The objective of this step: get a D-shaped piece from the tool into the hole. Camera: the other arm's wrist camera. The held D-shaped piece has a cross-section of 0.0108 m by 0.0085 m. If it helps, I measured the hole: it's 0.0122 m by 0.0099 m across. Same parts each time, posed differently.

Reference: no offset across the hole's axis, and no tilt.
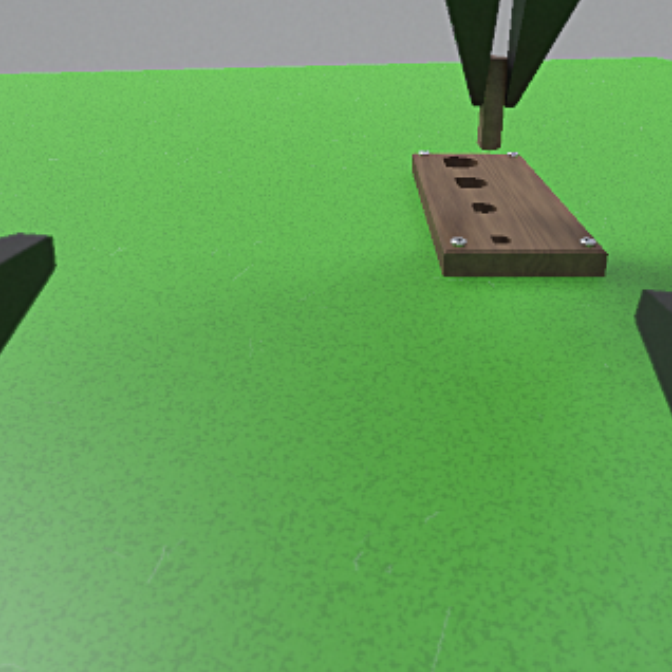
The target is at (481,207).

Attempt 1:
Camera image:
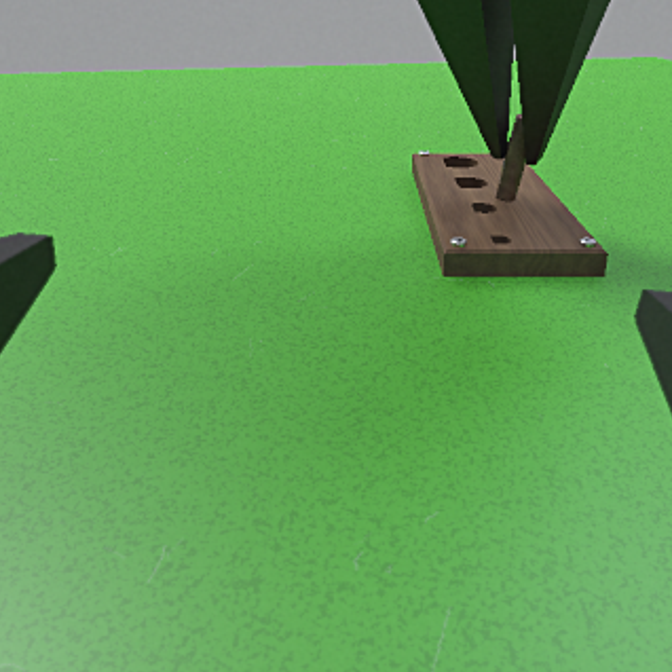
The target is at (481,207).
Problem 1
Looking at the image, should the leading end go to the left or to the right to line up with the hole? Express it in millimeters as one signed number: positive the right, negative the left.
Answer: -7.7
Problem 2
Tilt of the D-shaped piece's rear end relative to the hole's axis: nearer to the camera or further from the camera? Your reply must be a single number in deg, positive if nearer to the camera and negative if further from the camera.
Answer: -2
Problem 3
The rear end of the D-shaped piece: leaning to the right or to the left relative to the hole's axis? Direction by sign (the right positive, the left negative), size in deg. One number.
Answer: 10
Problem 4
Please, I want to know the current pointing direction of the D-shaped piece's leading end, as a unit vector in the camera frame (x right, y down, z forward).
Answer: [-0.21, 0.91, 0.36]

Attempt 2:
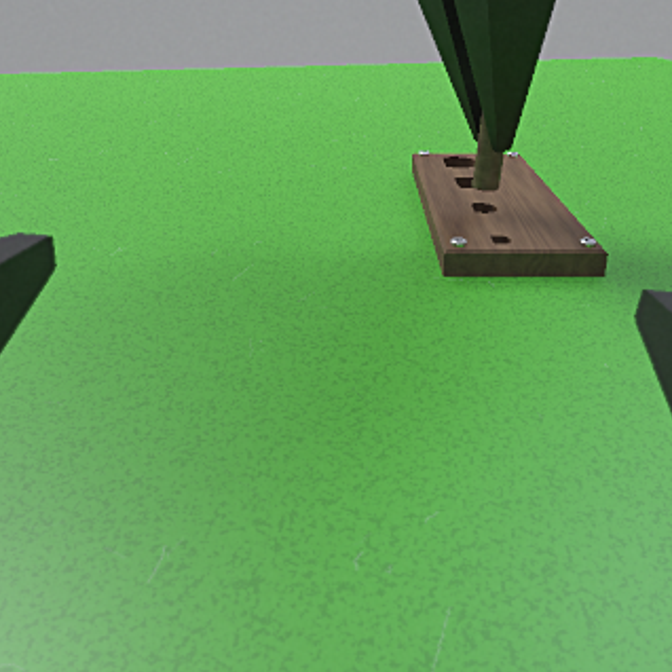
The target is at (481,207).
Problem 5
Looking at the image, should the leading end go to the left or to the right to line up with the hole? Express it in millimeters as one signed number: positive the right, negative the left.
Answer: -0.5
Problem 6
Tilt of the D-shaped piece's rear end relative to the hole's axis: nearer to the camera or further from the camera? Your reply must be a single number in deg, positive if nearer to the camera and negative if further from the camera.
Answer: -1
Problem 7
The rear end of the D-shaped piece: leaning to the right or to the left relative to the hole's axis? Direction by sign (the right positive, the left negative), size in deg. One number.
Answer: 4
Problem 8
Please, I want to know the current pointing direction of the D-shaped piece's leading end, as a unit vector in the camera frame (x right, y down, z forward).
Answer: [-0.09, 0.92, 0.38]

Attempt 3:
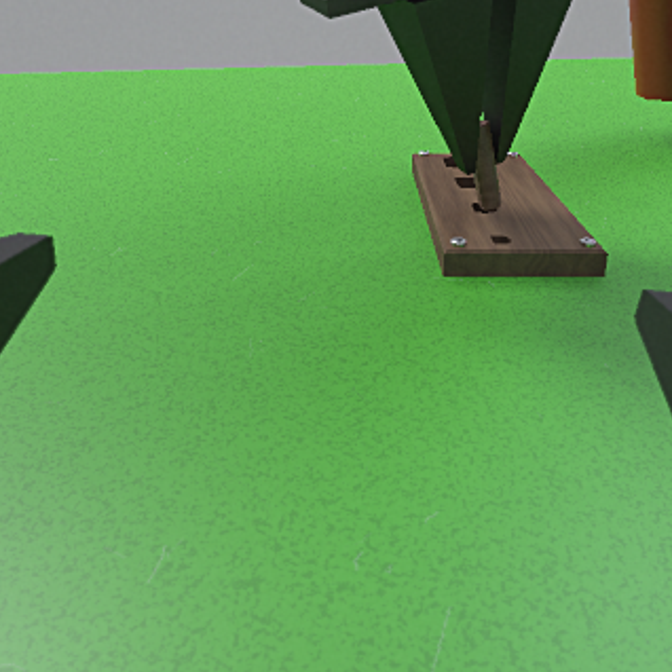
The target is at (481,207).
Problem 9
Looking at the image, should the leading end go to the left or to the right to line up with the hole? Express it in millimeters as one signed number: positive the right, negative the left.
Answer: -2.5
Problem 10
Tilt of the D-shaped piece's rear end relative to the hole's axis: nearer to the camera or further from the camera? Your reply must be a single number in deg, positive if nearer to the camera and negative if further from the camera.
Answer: 3
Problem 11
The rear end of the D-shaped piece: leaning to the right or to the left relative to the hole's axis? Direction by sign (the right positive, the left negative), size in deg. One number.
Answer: -13
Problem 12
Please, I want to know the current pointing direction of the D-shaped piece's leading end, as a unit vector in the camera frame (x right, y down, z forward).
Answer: [0.21, 0.90, 0.39]

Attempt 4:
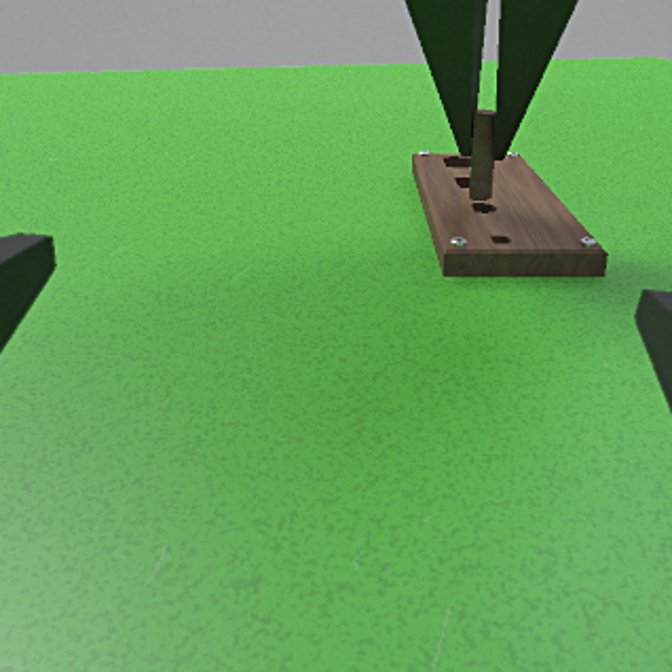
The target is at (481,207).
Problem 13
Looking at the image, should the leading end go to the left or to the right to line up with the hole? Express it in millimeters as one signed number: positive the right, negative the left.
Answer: 1.9
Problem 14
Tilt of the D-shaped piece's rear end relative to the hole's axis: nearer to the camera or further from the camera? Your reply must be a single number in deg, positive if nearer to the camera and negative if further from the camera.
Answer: -1
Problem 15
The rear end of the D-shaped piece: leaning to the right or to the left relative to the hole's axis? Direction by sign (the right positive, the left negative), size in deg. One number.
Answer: 0
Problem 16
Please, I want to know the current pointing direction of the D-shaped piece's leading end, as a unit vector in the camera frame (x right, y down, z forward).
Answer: [-0.02, 0.93, 0.37]
